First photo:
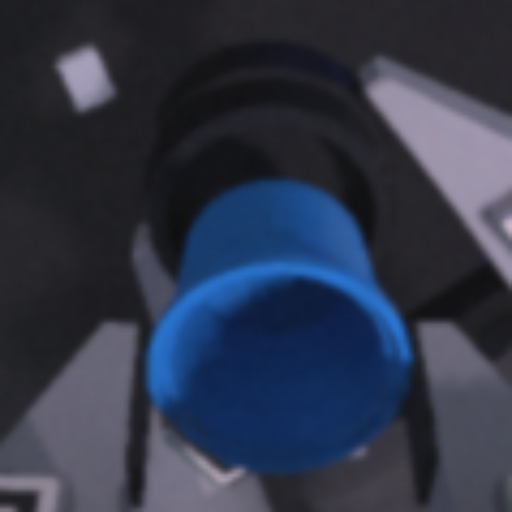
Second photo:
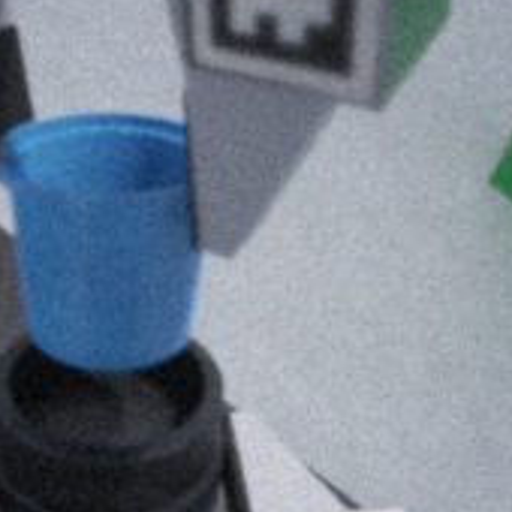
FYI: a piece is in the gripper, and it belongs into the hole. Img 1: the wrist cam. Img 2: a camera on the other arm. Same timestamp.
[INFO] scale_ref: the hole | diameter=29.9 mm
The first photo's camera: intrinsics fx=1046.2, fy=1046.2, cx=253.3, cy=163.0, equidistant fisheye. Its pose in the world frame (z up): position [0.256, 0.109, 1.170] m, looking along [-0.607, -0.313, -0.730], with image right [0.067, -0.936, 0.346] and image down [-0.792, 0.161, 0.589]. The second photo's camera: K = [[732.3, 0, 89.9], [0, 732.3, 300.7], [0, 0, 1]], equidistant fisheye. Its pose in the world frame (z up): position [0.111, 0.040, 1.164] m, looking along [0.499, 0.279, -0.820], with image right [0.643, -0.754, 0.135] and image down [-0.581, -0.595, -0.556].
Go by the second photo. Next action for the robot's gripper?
It's lined up and straight, so push it straight in.
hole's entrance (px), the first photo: (271, 222)
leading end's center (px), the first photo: (274, 260)
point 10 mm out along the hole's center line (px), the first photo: (272, 258)
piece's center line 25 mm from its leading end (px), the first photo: (279, 373)
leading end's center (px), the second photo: (109, 317)
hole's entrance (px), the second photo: (107, 377)
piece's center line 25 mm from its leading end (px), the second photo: (112, 151)
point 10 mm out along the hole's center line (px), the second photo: (108, 322)
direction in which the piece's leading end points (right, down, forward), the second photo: [0.00, 0.84, 0.55]
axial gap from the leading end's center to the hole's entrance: 11 mm
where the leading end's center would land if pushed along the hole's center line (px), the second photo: (108, 377)
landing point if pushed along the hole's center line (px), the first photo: (272, 221)
